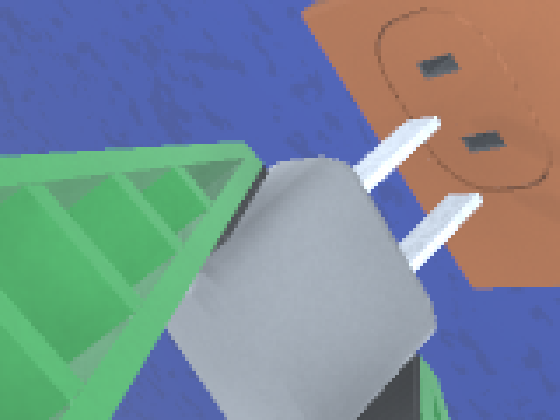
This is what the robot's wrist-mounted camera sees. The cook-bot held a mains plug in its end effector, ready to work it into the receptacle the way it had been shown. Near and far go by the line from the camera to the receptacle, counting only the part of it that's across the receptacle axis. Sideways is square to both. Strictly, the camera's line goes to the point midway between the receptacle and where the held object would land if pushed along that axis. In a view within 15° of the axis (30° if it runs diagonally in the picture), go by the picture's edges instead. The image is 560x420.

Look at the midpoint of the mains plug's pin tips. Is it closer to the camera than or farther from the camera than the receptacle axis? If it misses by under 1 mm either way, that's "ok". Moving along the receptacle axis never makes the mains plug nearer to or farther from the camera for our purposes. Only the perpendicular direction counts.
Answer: farther
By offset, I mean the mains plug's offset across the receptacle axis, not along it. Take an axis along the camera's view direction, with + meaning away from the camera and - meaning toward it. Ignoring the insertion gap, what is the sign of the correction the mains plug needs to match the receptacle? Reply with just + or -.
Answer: -
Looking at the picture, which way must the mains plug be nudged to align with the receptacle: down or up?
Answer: Up
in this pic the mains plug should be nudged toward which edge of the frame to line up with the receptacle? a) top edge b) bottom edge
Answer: a
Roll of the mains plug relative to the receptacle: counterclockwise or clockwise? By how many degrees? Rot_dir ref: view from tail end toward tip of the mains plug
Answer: 2° clockwise
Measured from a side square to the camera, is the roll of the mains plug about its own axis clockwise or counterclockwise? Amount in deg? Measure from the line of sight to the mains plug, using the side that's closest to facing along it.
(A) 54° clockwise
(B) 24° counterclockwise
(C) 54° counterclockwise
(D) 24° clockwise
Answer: D
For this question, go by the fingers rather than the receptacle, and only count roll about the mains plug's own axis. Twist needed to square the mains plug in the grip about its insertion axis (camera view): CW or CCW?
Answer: CCW
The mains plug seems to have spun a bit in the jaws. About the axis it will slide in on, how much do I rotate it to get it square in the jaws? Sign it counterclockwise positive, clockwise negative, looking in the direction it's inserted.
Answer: 12°
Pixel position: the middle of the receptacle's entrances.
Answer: (461, 104)
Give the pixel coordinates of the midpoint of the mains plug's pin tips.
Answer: (446, 159)
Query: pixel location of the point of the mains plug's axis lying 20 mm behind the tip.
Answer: (355, 246)
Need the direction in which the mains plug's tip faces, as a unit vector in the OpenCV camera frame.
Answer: [0.61, -0.53, 0.59]
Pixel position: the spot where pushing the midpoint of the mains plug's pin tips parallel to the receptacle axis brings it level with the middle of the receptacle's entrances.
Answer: (466, 139)
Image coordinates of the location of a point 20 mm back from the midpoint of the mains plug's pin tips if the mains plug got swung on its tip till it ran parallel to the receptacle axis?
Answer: (357, 249)
